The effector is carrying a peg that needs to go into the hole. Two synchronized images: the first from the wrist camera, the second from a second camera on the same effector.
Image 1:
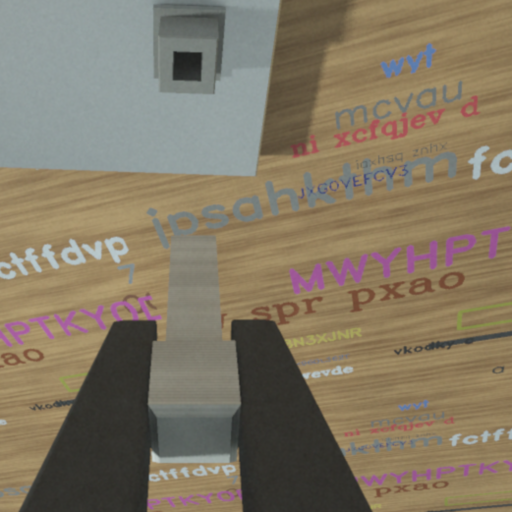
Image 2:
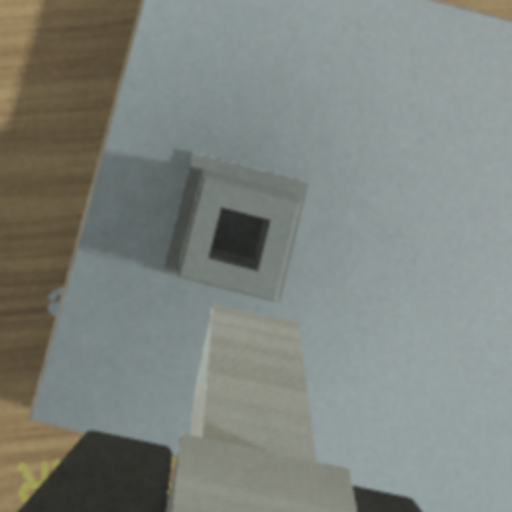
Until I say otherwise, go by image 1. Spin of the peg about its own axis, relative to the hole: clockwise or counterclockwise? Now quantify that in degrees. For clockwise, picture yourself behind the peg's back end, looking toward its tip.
counterclockwise, 2.6 degrees
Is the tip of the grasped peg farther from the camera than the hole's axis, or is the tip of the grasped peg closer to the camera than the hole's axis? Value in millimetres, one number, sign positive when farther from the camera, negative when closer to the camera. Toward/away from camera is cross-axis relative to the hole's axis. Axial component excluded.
0.1
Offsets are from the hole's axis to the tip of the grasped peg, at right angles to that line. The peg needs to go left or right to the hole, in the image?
Left
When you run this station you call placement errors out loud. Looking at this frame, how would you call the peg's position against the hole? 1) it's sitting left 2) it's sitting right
2
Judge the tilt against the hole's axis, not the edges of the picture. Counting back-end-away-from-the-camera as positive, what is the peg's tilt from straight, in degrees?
-8.5 degrees
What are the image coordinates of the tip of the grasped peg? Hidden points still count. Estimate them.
[193, 252]
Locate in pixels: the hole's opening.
[187, 66]
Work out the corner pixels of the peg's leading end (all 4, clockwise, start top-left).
[173, 236], [213, 236], [212, 268], [174, 268]
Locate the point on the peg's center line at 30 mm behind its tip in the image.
[194, 380]
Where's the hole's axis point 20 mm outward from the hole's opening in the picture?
[186, 104]
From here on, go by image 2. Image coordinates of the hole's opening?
[239, 239]
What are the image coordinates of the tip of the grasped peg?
[246, 353]
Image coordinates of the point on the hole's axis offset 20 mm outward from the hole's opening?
[245, 261]
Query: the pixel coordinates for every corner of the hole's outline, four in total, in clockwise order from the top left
[220, 206], [271, 219], [258, 271], [207, 258]
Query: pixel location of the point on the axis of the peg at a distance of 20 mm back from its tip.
[247, 469]
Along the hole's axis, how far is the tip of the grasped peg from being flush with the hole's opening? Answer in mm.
71.2 mm
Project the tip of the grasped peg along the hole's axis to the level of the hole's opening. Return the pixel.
[224, 234]
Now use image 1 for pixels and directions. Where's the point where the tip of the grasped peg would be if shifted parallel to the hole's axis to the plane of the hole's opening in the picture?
[196, 67]
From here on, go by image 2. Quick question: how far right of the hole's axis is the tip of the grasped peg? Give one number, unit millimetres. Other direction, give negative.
-2.2
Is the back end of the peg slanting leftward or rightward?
It slants leftward.
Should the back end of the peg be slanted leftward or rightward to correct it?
It should be slanted rightward.
